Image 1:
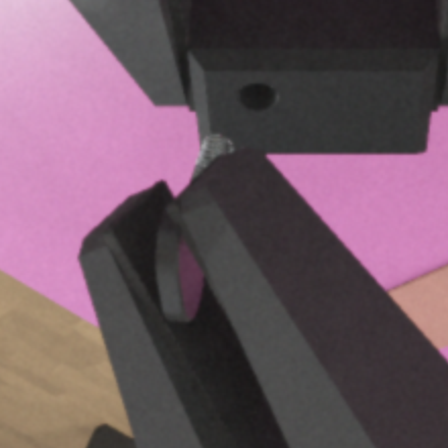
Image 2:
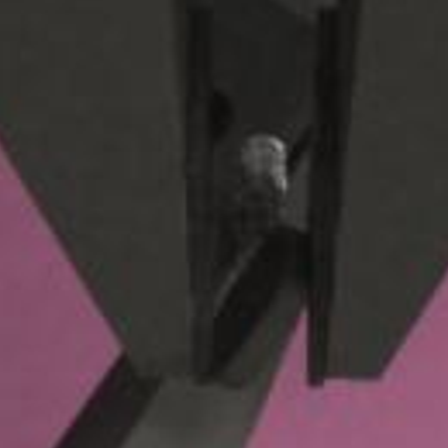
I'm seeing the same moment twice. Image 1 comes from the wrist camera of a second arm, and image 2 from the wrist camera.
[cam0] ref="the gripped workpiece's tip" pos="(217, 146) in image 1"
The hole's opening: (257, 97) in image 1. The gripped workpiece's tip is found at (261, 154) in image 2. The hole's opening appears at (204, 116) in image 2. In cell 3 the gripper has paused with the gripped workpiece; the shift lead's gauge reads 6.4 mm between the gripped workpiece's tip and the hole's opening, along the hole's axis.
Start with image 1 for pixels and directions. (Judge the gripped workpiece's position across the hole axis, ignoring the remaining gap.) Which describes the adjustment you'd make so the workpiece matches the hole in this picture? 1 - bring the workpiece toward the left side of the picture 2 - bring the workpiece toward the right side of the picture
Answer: 2
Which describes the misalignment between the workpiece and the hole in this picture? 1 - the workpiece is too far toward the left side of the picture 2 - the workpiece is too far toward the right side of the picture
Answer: 1
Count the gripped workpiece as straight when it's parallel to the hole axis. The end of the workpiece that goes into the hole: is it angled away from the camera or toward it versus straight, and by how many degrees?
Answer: Away from the camera, 12°
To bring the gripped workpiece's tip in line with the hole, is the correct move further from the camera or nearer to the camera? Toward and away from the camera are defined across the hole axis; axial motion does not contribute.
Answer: nearer
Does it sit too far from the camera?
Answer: Yes.
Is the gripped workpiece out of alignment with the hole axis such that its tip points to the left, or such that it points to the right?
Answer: right
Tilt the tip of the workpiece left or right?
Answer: Left
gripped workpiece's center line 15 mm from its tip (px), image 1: (192, 228)
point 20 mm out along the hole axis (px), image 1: (252, 229)
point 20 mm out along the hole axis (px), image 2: (199, 198)
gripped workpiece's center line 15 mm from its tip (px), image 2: (260, 263)
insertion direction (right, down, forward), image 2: [-0.03, -0.48, 0.88]
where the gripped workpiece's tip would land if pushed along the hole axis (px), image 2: (261, 129)
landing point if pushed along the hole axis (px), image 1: (220, 106)
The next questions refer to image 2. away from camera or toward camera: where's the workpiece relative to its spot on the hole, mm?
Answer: away from camera, 1 mm
